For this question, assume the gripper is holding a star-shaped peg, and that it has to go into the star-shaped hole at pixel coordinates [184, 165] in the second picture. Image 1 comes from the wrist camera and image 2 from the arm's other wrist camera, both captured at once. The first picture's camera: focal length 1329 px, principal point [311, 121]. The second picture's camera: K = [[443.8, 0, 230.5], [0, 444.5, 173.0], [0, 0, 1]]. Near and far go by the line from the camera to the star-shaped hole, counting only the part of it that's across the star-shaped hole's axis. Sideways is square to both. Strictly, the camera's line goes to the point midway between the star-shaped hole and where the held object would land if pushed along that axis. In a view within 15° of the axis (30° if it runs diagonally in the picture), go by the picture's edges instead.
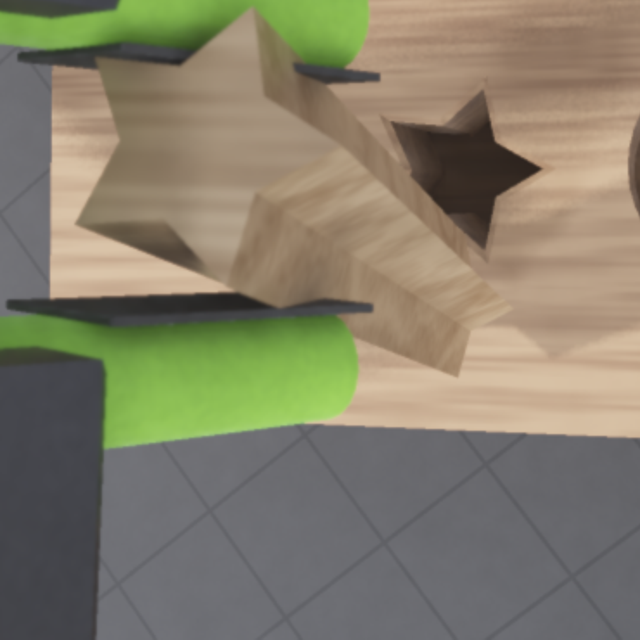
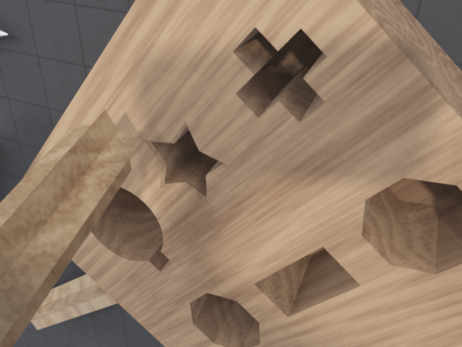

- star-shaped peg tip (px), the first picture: [439, 305]
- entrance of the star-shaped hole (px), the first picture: [456, 169]
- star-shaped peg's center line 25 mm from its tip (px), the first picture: [399, 278]
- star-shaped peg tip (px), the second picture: [108, 141]
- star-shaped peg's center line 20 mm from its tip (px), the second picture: [65, 196]
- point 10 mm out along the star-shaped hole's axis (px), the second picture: [166, 184]
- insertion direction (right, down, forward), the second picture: [0.38, -0.50, 0.78]
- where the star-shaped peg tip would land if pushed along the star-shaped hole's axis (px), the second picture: [139, 118]
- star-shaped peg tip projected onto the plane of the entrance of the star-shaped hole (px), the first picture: [456, 297]
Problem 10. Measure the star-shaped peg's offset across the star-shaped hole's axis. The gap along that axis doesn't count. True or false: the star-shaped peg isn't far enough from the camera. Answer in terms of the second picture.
False
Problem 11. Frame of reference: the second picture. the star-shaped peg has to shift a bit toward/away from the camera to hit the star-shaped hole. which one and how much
toward, 1.0 mm
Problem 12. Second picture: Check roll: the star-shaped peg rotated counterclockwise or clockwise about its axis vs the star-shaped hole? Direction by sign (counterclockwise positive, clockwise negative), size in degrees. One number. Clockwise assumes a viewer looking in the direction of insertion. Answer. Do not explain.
-2.1
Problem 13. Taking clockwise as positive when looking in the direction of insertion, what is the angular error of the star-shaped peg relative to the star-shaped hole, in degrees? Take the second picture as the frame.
2.1°
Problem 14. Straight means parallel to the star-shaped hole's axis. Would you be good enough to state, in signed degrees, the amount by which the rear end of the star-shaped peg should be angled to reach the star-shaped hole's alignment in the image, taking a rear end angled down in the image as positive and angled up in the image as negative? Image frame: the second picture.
-10.6°
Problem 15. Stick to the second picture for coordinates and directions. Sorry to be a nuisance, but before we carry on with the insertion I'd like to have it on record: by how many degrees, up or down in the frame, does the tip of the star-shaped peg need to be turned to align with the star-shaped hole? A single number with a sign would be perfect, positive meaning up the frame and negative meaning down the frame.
-10.6°
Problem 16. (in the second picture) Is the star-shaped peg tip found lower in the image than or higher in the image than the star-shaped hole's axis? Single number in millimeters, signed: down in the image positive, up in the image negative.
-17.0
